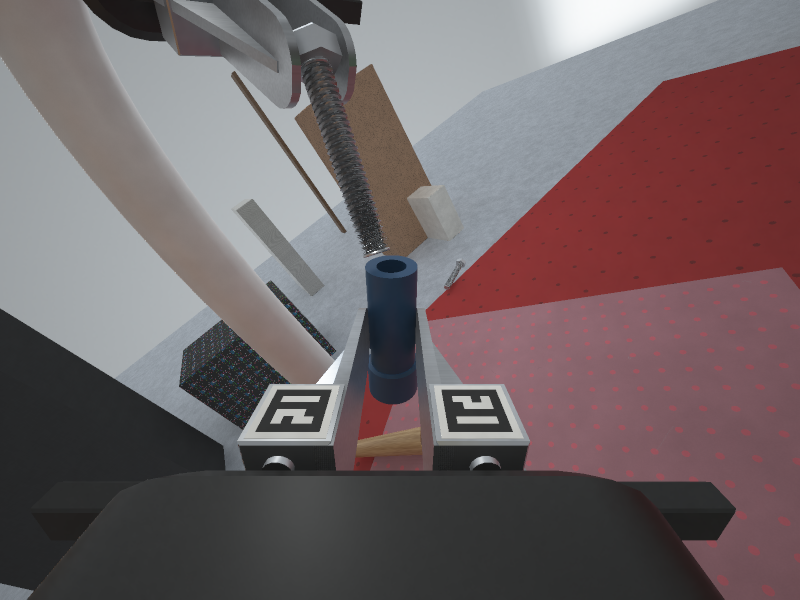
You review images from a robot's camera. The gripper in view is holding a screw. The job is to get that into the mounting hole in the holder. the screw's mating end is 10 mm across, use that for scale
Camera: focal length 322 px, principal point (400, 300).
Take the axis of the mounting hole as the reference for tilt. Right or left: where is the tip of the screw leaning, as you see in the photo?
right
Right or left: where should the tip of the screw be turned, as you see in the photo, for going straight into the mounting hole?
left
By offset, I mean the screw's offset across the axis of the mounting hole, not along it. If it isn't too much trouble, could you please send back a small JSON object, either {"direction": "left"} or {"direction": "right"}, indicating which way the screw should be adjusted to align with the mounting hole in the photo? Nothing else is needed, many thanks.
{"direction": "right"}
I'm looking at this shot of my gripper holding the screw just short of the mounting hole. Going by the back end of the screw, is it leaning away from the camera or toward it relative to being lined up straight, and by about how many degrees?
Away from the camera, 23.1°
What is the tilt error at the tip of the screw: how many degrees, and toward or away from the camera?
23.1° toward the camera
